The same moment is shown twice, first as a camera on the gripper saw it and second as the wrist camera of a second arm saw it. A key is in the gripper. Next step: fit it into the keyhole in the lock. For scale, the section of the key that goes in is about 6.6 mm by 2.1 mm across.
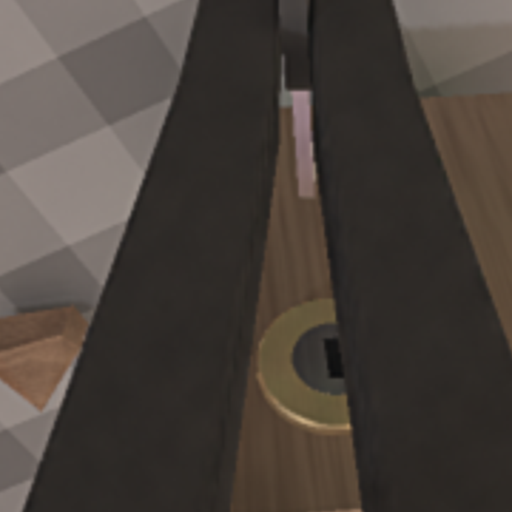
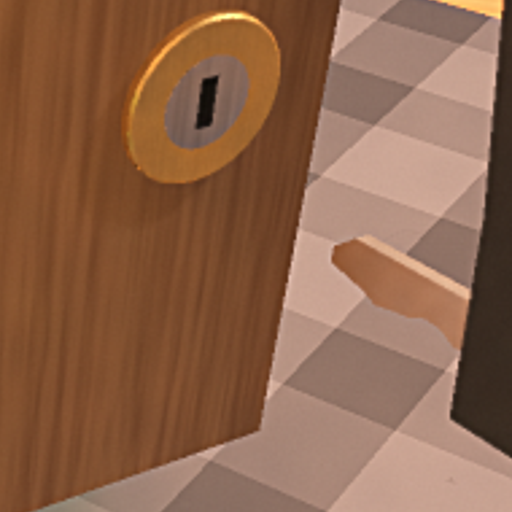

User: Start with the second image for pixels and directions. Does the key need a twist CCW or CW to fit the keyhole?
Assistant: It needs a 6° twist CCW.

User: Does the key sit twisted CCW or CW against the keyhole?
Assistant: It sits twisted 6° CW.

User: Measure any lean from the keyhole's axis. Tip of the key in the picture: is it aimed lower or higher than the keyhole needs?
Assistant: lower

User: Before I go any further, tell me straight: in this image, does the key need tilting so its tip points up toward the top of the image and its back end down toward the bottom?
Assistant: Yes

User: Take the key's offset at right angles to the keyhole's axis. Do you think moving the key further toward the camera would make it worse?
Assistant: No

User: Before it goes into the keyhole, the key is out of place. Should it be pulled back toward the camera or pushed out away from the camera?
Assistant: Pulled back

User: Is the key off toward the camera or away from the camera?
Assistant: away from the camera

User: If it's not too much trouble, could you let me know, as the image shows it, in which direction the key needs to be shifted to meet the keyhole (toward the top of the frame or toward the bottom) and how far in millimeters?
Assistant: Toward the top of the frame, 4.6 mm

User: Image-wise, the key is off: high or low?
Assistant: Low
